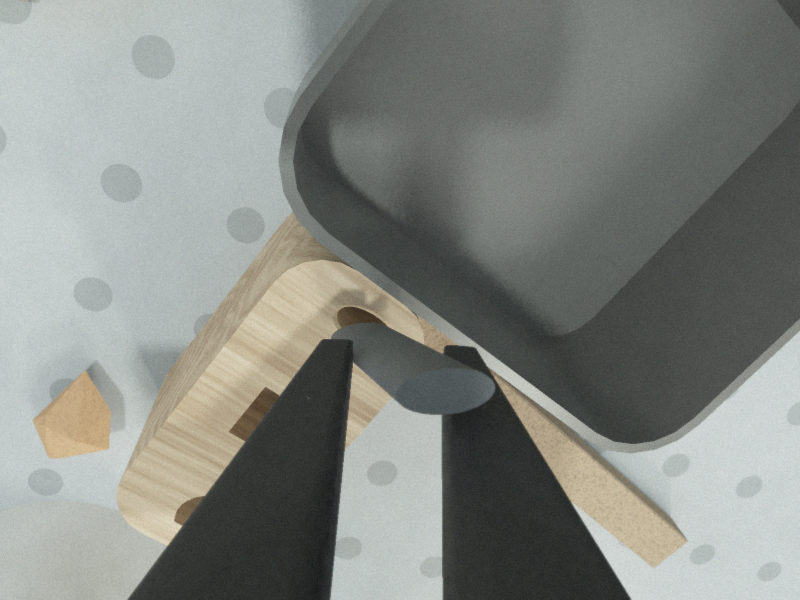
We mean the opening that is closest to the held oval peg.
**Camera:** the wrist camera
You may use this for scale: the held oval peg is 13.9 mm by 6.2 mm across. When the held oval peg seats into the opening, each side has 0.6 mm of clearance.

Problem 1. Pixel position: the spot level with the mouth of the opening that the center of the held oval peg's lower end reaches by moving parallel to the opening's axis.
[362, 329]
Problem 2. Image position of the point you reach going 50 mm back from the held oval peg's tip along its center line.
[441, 388]
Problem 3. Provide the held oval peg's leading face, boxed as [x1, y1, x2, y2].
[331, 322, 394, 352]
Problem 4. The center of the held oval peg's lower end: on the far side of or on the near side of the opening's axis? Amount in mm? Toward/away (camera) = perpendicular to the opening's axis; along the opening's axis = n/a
near side, 1 mm
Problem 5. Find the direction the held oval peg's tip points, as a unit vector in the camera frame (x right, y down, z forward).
[-0.27, -0.08, 0.96]
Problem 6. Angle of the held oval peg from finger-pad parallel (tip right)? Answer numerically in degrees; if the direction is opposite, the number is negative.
-15.1
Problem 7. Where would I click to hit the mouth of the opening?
[366, 330]
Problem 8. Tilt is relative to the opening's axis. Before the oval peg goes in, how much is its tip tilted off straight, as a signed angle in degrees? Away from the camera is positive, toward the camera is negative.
+16.0°
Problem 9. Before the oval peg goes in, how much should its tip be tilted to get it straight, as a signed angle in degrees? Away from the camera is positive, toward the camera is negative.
-16.0°
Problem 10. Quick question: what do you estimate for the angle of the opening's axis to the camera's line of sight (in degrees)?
25.5 deg
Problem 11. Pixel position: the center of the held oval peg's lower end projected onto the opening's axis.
[368, 339]
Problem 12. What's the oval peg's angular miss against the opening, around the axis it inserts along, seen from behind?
36.9 degrees counterclockwise
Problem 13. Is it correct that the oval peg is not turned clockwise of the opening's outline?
Yes
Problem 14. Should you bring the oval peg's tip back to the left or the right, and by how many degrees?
The right, 10.9°
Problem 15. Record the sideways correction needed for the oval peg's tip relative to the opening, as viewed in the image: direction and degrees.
Right, 10.9°
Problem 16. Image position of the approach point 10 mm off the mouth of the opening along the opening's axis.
[370, 351]
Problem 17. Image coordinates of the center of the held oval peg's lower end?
[363, 337]
